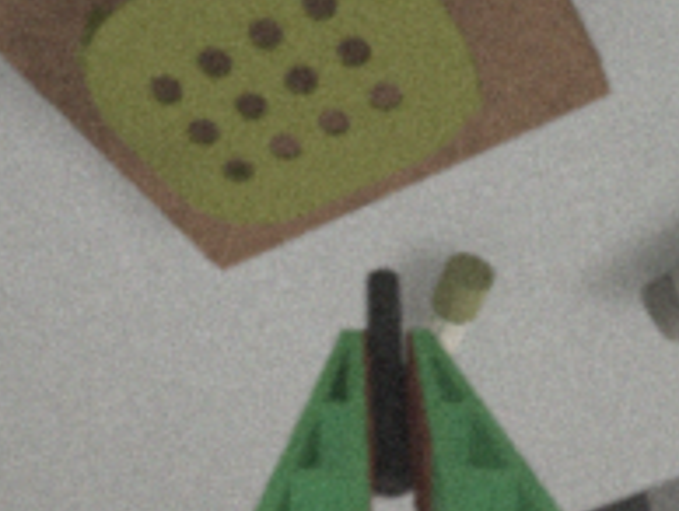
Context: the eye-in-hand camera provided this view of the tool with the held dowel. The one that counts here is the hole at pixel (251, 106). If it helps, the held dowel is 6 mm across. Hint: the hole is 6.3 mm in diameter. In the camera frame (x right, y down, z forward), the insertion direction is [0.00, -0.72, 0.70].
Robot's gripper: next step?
Move the held dowel 2.4 cm left and 1.5 cm to the near side. Then push it straight in.
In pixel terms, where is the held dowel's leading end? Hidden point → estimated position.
[382, 280]
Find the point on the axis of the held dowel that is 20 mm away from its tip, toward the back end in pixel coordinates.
[386, 371]
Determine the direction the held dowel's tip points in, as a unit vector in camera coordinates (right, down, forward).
[0.00, -0.70, 0.71]
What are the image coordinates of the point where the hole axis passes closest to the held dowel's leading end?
[238, 212]
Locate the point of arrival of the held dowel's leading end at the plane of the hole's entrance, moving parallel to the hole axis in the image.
[378, 174]
